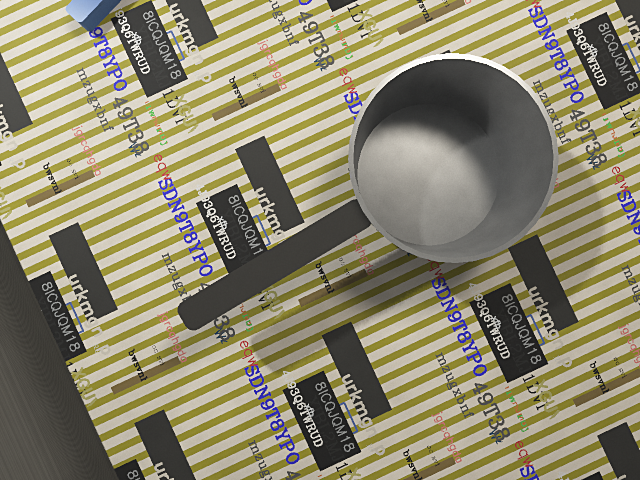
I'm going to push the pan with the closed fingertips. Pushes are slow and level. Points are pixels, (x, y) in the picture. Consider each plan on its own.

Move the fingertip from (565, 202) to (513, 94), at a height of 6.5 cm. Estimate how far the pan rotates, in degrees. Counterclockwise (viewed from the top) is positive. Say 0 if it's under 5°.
33

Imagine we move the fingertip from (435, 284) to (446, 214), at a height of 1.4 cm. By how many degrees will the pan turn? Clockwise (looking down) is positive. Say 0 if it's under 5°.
-8

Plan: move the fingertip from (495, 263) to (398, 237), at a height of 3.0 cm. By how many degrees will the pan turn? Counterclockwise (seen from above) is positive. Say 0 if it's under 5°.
-29

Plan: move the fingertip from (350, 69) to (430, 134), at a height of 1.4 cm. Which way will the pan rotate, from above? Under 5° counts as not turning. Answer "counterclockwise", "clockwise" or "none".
clockwise

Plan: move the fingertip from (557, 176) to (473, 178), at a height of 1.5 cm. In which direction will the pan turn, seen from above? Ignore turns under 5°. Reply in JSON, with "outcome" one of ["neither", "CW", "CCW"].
{"outcome": "neither"}

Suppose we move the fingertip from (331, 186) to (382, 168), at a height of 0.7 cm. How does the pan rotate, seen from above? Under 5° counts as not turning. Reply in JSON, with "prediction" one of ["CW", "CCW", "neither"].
{"prediction": "CW"}

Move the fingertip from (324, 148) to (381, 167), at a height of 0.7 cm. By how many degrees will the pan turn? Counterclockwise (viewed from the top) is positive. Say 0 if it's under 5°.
0

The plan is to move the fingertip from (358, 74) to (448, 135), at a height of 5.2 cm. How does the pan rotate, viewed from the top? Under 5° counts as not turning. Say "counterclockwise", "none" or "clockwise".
clockwise
